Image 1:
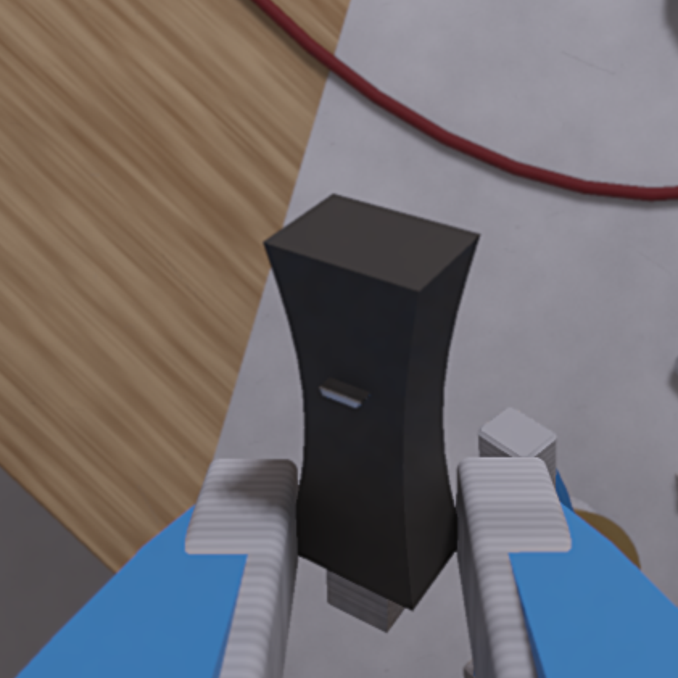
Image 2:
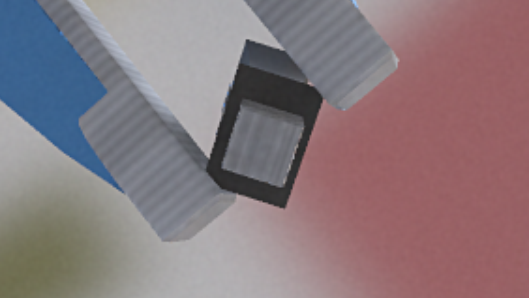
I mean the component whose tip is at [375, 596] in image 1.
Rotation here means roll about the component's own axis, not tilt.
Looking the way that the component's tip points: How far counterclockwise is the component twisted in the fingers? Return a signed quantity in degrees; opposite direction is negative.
-31.8
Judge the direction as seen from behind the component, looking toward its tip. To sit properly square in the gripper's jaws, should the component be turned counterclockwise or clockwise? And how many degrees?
31.8° counterclockwise
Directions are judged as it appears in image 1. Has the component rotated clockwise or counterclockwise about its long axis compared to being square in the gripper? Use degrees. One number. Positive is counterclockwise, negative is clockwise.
-31.8
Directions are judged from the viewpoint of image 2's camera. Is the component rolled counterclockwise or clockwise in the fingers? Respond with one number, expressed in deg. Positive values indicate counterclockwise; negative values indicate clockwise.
31.8
